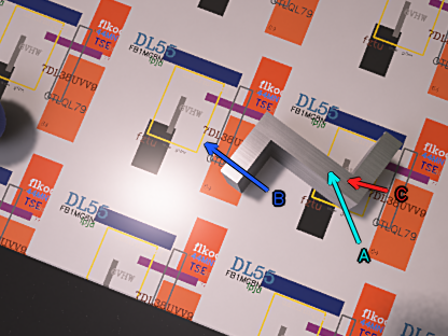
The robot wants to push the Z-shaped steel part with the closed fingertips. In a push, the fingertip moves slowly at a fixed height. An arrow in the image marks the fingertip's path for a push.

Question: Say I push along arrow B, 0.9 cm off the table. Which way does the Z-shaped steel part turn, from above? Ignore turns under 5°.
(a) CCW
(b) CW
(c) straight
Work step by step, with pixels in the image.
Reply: The push goes from [266, 189] to [206, 144].
In the image, it goes mostly left.
The center of mass is at [308, 164]. Projected to the push's height, it's at [307, 168].
The push's line passes below the center of mass.
Pushing left, below the center of mass, turns it clockwise.
Answer: b
